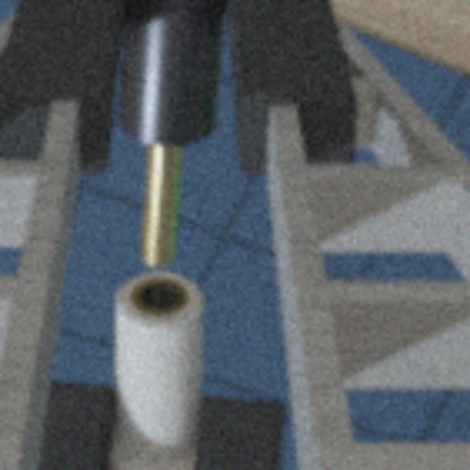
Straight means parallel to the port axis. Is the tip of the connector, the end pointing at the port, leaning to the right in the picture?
No

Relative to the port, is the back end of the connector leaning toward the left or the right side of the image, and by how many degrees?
Toward the right side, 3 degrees

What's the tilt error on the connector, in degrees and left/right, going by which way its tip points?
3° left

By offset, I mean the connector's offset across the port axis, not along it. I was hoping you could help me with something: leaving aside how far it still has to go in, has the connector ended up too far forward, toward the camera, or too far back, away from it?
back

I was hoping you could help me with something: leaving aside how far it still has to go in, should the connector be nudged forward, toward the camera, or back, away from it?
forward

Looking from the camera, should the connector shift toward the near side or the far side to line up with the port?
Near side
